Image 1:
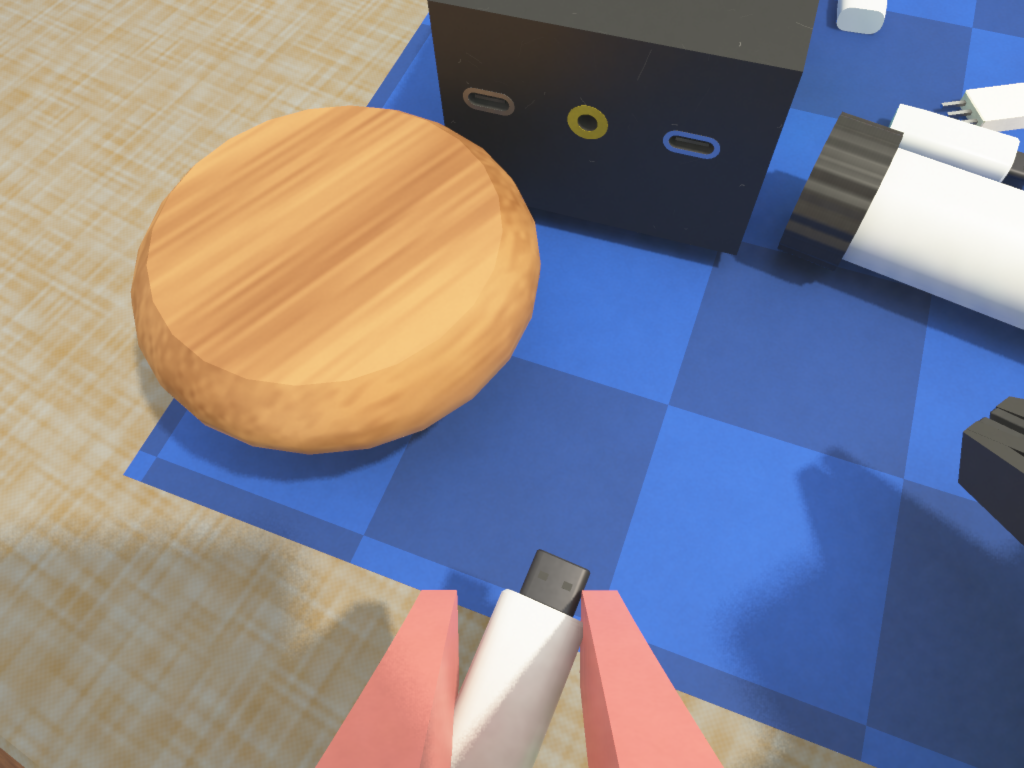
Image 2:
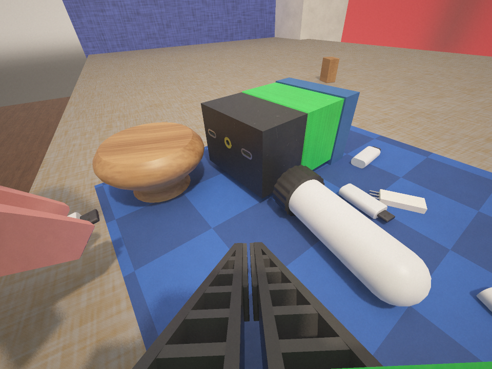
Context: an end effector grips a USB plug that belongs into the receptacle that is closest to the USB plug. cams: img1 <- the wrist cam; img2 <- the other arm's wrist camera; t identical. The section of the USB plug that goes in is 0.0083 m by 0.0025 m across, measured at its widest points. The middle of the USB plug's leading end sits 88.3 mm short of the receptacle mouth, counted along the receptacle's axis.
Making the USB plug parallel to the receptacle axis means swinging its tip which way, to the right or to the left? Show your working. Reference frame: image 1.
Tip at (564, 560)
20 mm back along its center line: (508, 697)
If it were straight, that would be at (520, 702)
The difference has a component of 13.2 px to the left
At about 7.52 px/mm, that's 13.2 / 7.52 = 1.8 mm
Its tail end leans asin(1.8 / 20) = 5° that way, so its tip points to the right
=> Left
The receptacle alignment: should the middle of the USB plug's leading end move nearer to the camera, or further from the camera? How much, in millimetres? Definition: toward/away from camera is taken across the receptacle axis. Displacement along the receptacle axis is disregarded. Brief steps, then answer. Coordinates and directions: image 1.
Image 1: tip at (564, 560), receptacle at (691, 144)
Image 2: tip at (97, 214), receptacle at (246, 153)
Let g be the gap along the axis, d the offset away from image 1's camera, and s the offset to the right in image 1
s ≈ 0.0 mm
In image 1 it looks 58.6 mm out along the axis: 0.69 g + 0.73 d = 58.6
In image 2 it looks -2.1 mm across the axis (down is positive): 0.77 d + 0.63 s = -2.1
Solving: g = 87.8 mm, d = -2.7 mm
=> Further, 2.7 mm
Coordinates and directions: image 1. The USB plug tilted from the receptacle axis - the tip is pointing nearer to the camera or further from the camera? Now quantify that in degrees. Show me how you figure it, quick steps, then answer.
If it were straight, the USB plug would be seen about 74° from end-on
It's seen about 84° from end-on
Its tail end leans 84 - 74 = 10° further from the camera, so its tip points nearer to the camera
=> Nearer, 10°
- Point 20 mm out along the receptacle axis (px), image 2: (221, 164)
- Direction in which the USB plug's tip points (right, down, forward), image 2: [0.82, -0.48, 0.31]
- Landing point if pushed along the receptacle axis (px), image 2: (246, 150)
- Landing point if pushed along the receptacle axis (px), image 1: (694, 134)
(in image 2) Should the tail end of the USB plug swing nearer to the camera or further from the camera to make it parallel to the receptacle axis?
Nearer
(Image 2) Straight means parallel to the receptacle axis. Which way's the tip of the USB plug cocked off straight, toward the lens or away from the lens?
Toward
